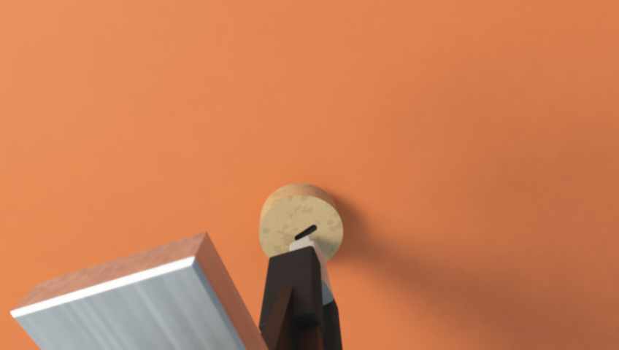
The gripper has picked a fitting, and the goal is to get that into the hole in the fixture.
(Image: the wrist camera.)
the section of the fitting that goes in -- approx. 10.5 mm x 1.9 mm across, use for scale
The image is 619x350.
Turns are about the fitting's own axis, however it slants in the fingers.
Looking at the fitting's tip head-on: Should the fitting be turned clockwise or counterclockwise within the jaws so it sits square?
Counterclockwise
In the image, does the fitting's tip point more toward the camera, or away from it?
Away
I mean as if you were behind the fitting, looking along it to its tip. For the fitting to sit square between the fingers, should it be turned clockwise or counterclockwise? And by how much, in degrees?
Clockwise, 8°
